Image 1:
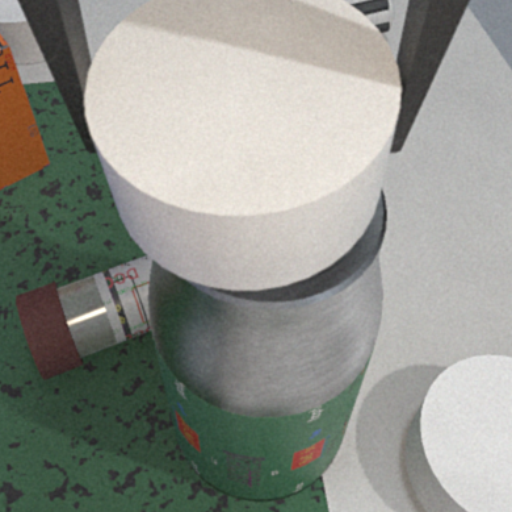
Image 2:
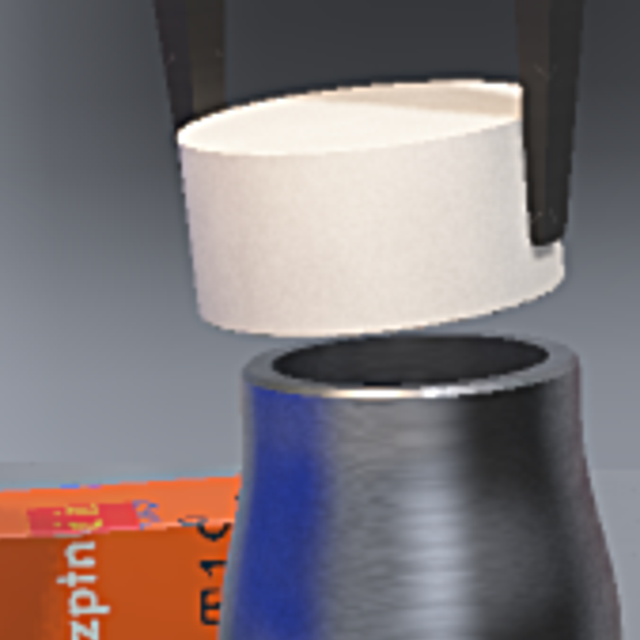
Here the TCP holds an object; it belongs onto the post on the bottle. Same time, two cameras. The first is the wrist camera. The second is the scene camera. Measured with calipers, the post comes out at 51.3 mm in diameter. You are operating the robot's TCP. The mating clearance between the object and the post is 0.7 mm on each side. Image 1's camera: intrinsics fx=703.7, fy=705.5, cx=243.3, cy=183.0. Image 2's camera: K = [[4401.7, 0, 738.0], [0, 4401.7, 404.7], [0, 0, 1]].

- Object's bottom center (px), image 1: (246, 168)
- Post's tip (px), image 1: (269, 201)
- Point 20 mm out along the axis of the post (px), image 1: (272, 140)
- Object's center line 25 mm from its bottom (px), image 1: (242, 88)
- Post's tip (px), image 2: (409, 359)
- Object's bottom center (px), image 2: (382, 293)
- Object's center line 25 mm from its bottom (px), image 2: (364, 130)
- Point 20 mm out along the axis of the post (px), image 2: (404, 228)
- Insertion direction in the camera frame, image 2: [0.02, 0.98, 0.19]
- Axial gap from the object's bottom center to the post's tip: 9.7 mm
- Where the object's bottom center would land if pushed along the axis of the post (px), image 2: (384, 356)
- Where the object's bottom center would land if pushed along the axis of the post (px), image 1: (246, 196)
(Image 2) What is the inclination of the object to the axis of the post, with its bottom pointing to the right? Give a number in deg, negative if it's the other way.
4
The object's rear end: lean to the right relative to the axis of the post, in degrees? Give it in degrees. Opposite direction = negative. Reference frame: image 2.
-4
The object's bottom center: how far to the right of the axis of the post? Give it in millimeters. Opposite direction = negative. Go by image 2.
-3.8
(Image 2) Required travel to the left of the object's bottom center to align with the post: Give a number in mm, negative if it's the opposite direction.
-3.8
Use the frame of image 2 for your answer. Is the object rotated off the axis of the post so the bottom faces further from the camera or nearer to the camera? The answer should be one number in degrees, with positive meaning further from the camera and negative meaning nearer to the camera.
3
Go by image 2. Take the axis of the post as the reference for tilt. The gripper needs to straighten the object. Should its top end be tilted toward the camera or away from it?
away
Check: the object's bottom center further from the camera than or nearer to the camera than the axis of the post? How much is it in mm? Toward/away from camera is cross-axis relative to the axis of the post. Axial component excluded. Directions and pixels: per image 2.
Further, 3.4 mm
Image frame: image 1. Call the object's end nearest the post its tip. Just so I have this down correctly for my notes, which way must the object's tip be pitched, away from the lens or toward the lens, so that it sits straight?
Toward
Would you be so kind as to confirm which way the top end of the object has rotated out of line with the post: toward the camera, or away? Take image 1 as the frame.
Toward
